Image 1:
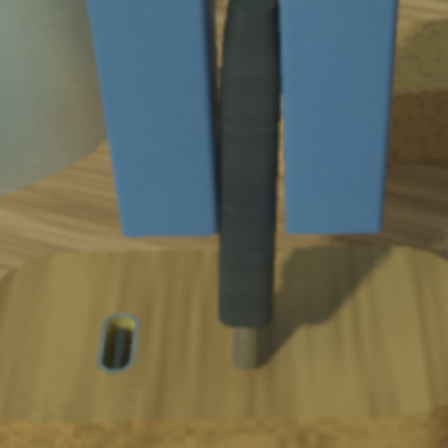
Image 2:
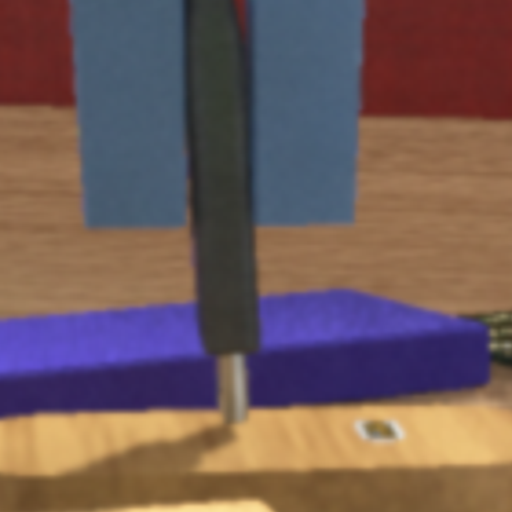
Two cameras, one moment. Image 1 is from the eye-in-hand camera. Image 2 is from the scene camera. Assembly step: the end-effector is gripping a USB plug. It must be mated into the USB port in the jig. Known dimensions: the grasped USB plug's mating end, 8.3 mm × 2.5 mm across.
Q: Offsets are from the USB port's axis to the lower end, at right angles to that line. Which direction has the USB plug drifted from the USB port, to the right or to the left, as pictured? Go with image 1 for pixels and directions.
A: It has drifted to the right.
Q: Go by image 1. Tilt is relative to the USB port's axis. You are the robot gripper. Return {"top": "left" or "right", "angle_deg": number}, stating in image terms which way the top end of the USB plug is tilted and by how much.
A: {"top": "right", "angle_deg": 3}
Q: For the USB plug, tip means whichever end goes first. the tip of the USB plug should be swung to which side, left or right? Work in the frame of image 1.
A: right
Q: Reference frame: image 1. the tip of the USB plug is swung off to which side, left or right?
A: left
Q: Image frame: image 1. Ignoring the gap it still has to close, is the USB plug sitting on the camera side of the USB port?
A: Yes
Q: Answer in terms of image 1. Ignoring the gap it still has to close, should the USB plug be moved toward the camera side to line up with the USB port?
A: No
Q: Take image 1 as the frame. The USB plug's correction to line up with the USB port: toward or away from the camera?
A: Away
